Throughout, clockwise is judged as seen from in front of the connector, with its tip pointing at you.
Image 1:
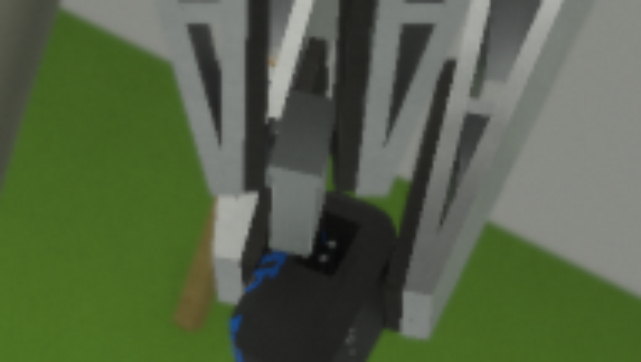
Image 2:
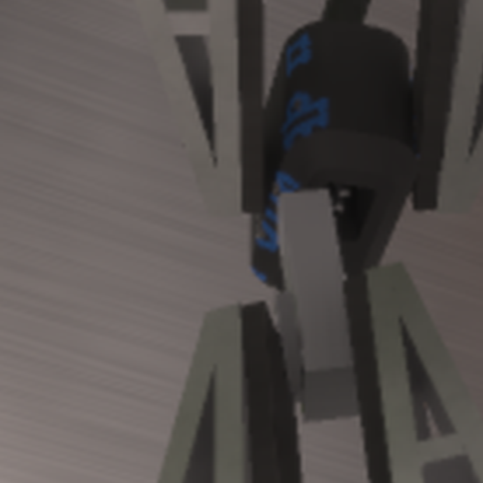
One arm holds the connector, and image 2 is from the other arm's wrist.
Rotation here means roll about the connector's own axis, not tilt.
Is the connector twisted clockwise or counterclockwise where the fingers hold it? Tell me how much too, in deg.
14.1° counterclockwise
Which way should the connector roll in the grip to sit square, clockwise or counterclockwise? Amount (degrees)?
14.1° clockwise
